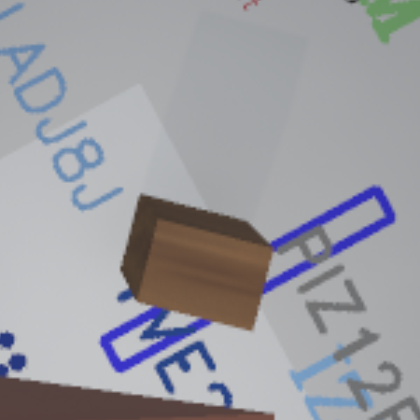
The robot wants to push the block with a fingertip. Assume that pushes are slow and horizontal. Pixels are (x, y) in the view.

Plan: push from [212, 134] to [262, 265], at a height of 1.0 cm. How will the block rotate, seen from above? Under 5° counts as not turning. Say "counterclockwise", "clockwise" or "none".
clockwise
